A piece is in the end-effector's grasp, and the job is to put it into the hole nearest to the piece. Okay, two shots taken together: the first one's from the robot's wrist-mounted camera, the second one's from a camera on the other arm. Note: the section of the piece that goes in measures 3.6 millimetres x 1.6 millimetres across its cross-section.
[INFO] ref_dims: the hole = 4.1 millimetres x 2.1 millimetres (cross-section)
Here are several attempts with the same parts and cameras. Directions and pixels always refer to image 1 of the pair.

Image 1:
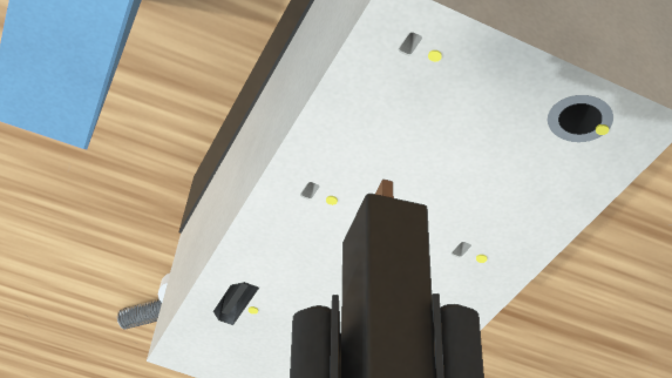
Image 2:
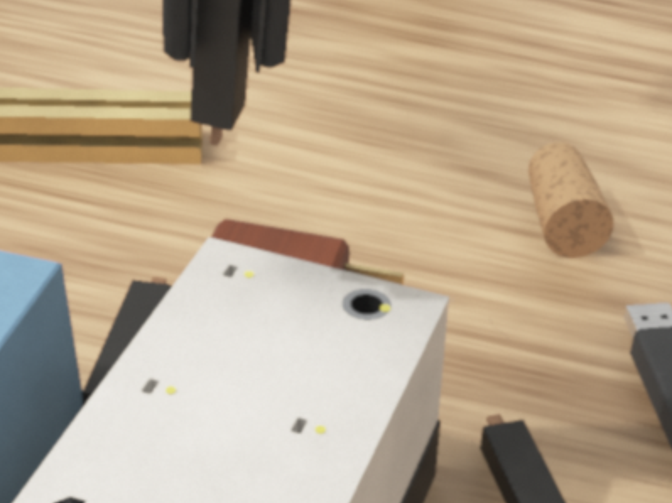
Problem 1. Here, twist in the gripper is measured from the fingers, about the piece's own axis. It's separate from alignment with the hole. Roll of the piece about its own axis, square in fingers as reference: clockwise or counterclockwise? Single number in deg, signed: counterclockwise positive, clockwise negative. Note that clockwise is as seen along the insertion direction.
-18.7
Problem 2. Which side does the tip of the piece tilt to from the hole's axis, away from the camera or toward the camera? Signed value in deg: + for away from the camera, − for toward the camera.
-0.2
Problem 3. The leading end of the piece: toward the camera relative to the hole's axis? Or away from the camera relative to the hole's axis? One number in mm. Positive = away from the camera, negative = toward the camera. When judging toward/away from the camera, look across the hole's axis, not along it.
-1.2
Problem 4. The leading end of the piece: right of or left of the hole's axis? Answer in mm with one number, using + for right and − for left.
-1.4
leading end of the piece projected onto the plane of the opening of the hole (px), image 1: x=401, y=36

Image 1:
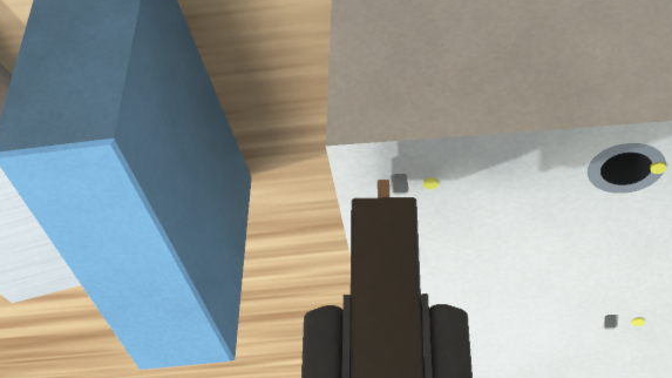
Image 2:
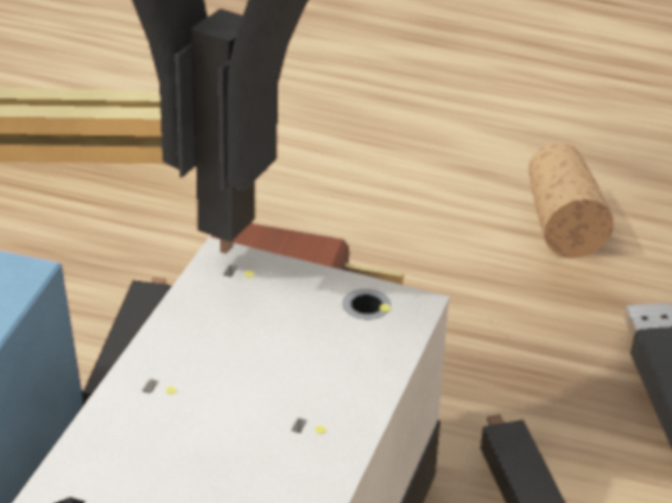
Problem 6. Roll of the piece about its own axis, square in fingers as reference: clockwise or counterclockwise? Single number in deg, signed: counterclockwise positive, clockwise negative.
0.0
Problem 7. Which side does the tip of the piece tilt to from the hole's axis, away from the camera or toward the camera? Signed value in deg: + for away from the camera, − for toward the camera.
3.0
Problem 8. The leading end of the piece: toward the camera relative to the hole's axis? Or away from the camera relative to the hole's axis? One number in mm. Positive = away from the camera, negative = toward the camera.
-2.7
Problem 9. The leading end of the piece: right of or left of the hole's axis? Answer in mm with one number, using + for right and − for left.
-2.2
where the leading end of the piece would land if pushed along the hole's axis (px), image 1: x=383, y=171

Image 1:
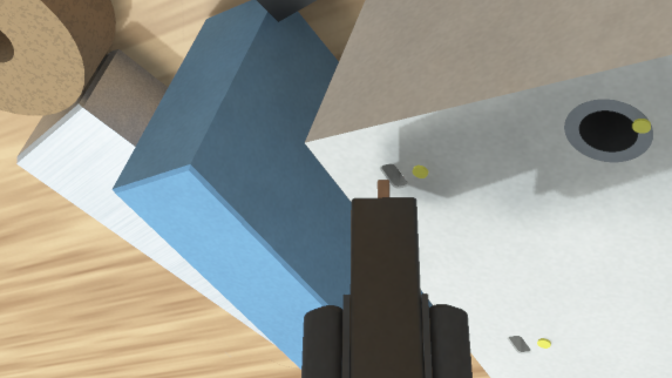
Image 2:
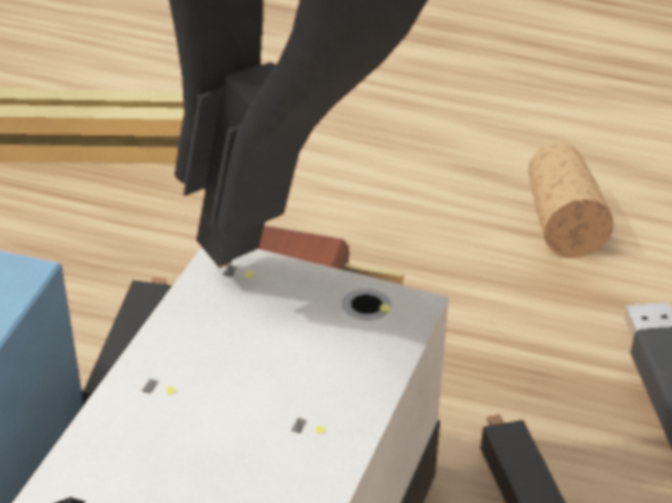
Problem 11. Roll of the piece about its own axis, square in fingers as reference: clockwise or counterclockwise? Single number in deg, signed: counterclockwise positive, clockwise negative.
0.0
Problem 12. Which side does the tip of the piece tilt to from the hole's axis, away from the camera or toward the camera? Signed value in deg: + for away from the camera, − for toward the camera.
4.8
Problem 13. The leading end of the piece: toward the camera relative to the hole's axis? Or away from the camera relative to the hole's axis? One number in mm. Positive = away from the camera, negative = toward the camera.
1.2
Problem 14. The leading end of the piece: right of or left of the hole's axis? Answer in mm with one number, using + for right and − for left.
-0.8
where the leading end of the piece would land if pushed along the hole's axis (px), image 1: x=386, y=179
